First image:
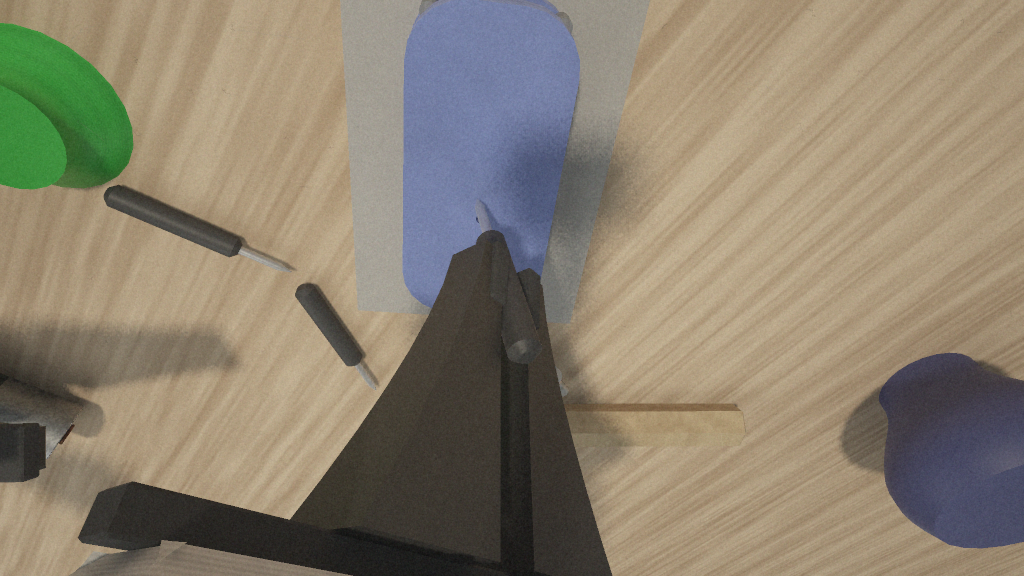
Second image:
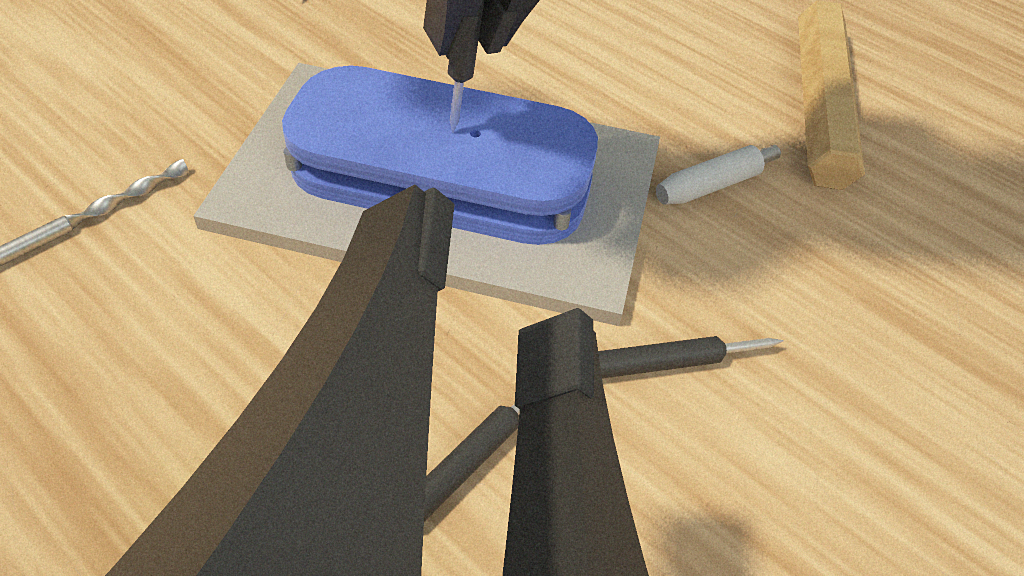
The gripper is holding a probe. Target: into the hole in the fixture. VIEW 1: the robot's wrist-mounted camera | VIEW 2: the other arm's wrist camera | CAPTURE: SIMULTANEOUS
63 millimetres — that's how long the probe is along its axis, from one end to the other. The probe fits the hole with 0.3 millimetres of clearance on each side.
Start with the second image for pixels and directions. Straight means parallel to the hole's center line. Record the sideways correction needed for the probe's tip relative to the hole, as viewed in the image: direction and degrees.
Right, 6°
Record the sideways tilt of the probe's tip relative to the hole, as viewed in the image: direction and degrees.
Left, 6°
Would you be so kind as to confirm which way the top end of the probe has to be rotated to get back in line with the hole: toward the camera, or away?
Toward
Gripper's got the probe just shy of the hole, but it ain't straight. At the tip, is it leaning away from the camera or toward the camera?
Toward
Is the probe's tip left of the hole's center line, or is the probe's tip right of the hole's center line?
Left
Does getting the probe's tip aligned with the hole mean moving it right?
Yes
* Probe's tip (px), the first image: (477, 198)
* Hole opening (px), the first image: (481, 219)
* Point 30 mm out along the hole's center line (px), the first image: (481, 278)
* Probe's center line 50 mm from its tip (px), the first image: (513, 315)
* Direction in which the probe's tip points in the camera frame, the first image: [-0.22, -0.66, 0.72]
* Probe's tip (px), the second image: (452, 132)
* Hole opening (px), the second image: (475, 133)
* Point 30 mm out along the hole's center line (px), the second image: (477, 56)
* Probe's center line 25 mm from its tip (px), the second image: (462, 62)
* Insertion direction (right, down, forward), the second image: [-0.05, 0.63, 0.77]
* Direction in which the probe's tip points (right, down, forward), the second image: [-0.16, 0.74, 0.65]
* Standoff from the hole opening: 0.2 mm
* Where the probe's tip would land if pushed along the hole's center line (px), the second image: (452, 133)
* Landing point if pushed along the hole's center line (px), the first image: (477, 198)
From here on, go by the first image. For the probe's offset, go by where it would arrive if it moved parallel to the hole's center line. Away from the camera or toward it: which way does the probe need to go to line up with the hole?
away
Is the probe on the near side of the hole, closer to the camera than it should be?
Yes
